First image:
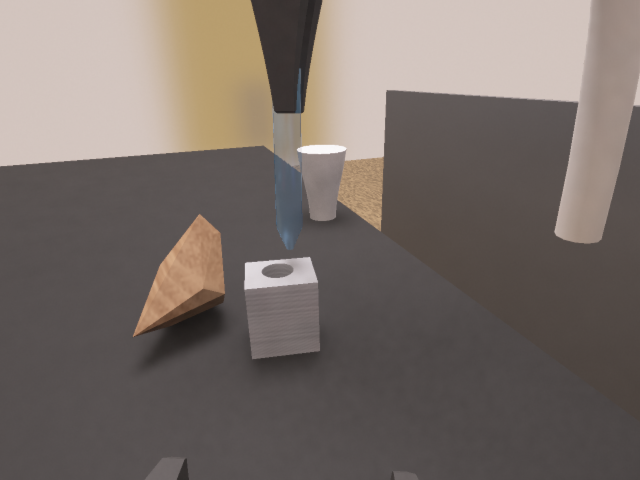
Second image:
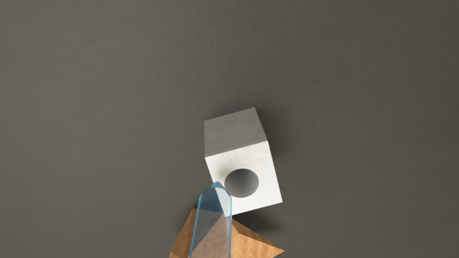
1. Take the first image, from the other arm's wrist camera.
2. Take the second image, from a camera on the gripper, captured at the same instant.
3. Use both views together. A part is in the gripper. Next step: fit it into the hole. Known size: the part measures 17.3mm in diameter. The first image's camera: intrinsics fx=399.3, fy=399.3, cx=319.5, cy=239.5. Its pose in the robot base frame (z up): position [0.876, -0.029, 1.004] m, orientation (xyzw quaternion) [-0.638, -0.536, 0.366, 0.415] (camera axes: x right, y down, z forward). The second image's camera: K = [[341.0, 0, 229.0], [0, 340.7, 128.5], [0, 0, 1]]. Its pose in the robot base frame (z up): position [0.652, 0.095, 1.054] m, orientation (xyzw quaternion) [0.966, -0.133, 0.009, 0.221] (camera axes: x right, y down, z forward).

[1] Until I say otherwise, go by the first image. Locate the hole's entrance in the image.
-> (277, 270)

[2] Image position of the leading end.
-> (289, 248)

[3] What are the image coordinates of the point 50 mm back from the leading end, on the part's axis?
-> (288, 174)

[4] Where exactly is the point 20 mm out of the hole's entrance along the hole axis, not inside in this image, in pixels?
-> (275, 242)

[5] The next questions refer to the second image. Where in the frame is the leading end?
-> (217, 184)

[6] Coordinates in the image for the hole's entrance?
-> (241, 183)

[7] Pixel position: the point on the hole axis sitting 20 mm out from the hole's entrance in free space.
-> (245, 204)

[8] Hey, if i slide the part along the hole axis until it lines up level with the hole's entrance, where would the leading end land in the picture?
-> (216, 175)

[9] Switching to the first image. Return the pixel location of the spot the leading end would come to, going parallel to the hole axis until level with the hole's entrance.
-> (290, 260)

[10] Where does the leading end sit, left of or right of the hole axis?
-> Right

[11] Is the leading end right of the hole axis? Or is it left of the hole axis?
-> Right

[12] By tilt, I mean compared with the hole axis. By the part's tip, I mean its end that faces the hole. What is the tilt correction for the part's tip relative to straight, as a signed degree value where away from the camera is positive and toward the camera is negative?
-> +5°

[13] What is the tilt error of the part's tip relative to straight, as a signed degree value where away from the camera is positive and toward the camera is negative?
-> -5°

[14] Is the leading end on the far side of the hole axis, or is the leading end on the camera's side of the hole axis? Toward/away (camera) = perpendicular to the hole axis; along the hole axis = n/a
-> Far side

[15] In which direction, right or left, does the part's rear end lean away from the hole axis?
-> Right

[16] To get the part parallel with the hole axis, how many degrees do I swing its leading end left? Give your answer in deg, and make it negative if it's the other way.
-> -2
